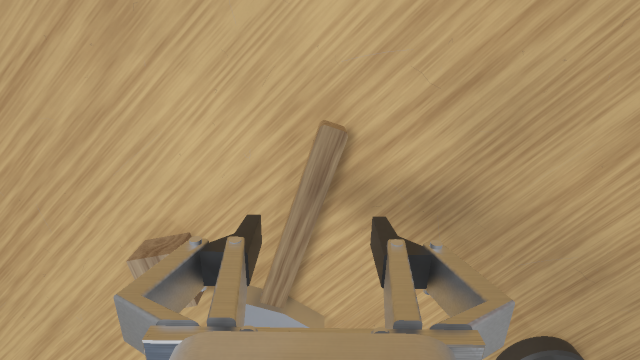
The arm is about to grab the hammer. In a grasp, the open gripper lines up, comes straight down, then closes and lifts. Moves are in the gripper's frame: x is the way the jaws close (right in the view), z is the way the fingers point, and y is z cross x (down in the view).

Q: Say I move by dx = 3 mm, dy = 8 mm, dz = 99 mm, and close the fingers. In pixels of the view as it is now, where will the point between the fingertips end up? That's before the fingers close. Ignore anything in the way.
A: (321, 173)

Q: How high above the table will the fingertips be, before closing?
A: 23 mm

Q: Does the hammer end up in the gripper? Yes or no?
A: No
